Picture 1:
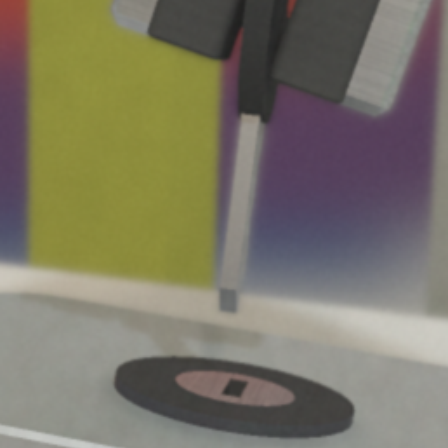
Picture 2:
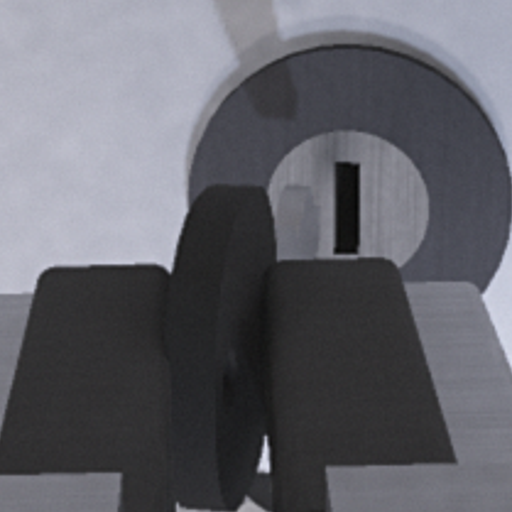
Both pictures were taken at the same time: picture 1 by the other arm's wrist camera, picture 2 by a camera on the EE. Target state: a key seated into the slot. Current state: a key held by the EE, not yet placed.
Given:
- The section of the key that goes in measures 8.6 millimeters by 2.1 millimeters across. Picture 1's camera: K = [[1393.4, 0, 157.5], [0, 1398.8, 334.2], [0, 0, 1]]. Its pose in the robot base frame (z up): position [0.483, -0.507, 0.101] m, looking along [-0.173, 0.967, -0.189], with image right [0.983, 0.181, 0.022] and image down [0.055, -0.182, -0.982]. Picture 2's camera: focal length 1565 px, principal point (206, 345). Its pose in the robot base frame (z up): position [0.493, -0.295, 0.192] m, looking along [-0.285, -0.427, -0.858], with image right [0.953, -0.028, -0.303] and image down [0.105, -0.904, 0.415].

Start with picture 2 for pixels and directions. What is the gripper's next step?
Swing the key's tail end 4° right and 6° to the far side, pivoting on its tip. Shift the key 2.9 mm right and 1.2 mm to the far side. Then slide it straight in.
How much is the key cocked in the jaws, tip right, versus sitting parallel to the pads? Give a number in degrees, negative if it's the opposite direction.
13
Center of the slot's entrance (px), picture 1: (235, 388)
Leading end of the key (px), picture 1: (228, 312)
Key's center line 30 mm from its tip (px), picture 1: (261, 62)
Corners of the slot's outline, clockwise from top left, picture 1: (230, 378), (248, 382), (240, 398), (220, 394)
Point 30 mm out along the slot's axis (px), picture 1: (275, 140)
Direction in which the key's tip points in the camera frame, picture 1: [-0.13, 0.99, 0.09]
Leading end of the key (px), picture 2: (307, 221)
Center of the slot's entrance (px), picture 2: (347, 208)
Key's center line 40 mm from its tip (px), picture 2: (202, 383)
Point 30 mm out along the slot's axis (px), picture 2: (305, 352)
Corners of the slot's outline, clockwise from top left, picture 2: (334, 161), (360, 162), (359, 255), (333, 254)
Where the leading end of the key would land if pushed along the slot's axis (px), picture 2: (319, 186)
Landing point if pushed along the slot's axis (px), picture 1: (217, 380)
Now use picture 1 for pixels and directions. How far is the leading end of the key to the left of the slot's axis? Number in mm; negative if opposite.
2.3
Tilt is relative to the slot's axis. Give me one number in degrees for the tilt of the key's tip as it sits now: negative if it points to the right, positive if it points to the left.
-2°
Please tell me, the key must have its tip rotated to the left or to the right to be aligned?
To the left.
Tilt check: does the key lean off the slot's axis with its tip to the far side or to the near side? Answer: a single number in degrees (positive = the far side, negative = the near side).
-7
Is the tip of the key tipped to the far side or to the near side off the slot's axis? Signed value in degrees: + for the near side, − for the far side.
7
